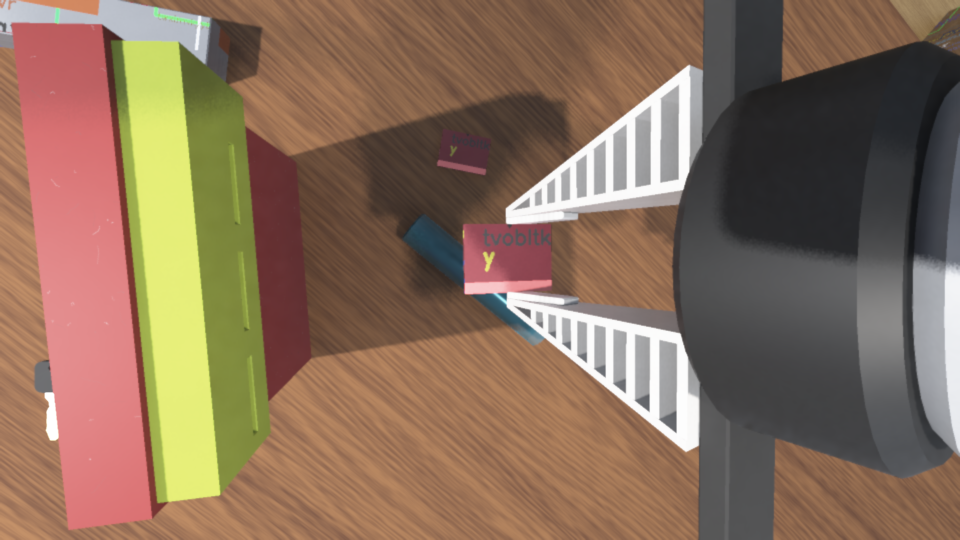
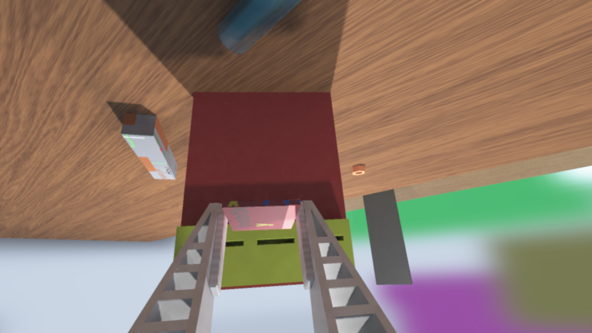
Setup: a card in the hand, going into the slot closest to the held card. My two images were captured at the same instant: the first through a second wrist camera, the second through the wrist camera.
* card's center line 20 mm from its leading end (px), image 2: (262, 213)
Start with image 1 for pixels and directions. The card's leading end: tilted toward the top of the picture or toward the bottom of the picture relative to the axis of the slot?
up
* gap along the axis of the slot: 71.9 mm
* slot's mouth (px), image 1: (243, 291)
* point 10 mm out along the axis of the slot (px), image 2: (275, 239)
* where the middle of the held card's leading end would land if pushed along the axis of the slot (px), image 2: (266, 242)
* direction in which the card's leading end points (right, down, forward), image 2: [-0.11, 0.44, 0.89]
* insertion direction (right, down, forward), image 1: [-0.99, 0.06, -0.14]
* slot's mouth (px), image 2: (275, 241)
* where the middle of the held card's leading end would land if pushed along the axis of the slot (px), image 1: (241, 272)
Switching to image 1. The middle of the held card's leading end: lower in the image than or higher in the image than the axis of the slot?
higher
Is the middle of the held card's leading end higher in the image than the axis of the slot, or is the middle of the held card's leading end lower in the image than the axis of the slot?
higher
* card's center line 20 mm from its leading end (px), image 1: (519, 257)
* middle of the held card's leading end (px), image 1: (464, 259)
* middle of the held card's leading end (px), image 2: (262, 227)
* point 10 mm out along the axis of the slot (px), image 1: (276, 288)
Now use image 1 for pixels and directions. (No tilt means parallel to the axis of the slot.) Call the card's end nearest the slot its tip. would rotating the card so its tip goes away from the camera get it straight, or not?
yes
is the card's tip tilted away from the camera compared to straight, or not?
no
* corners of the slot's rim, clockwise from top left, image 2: (257, 239), (294, 237), (294, 242), (257, 244)
